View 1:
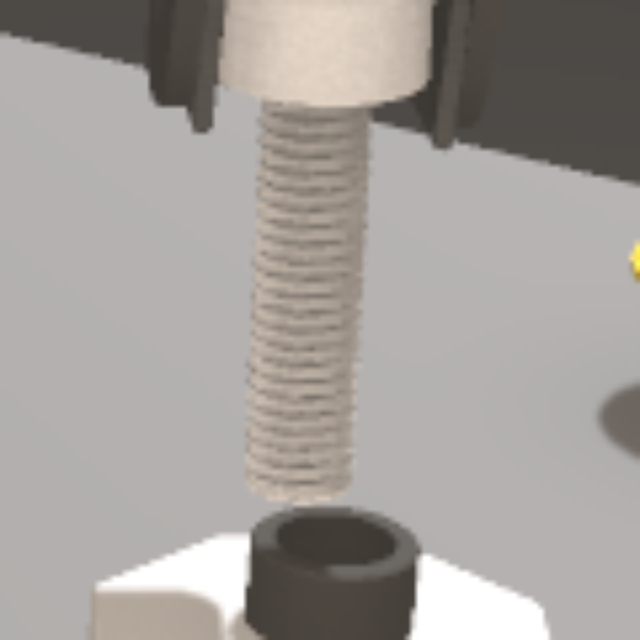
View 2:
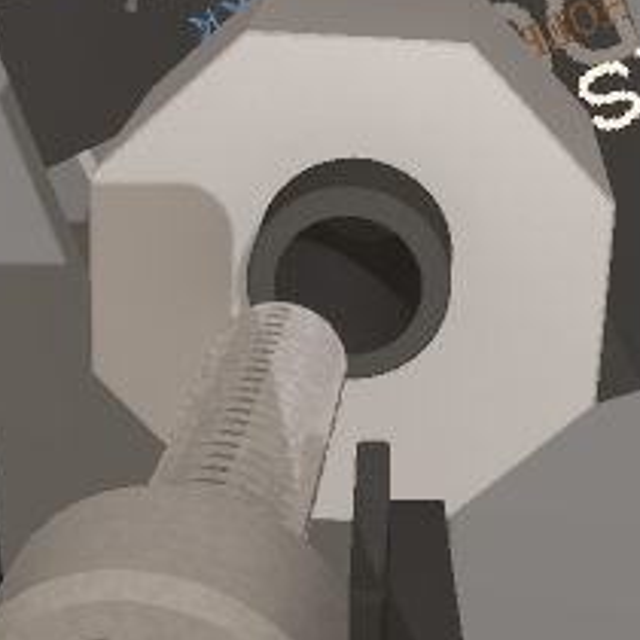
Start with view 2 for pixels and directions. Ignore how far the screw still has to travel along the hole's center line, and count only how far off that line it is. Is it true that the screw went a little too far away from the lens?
Yes
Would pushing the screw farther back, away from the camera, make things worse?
Yes
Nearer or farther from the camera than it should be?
farther
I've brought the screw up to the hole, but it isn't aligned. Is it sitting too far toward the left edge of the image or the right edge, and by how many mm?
The left edge, 4 mm
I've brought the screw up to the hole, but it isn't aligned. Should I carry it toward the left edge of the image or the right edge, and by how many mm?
The right edge, 4 mm
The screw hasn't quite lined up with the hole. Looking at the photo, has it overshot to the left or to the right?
It has overshot to the left.
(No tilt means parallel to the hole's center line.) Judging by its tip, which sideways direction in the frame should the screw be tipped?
Left
